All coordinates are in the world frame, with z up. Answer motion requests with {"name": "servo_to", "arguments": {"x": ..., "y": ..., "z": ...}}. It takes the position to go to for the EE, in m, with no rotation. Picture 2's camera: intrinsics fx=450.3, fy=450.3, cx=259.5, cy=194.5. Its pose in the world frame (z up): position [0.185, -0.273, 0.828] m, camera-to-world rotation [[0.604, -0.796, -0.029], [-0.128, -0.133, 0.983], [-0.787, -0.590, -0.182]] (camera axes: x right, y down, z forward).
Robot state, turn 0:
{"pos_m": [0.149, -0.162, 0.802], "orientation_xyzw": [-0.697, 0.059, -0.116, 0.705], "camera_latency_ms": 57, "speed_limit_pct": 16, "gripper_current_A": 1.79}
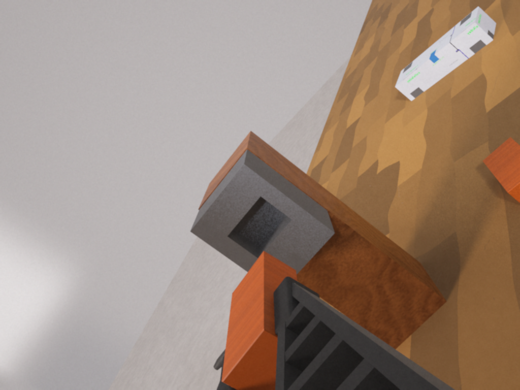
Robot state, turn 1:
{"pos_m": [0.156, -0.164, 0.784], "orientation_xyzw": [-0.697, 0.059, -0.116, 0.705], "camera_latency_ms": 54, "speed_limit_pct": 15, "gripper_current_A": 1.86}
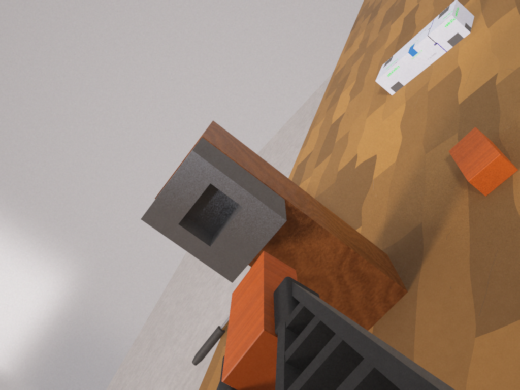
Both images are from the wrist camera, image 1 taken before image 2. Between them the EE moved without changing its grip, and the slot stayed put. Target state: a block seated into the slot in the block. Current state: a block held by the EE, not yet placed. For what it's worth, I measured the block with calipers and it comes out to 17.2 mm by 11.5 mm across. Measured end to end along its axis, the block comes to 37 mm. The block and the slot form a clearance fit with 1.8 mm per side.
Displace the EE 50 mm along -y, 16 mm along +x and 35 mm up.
{"name": "servo_to", "arguments": {"x": 0.172, "y": -0.214, "z": 0.819}}
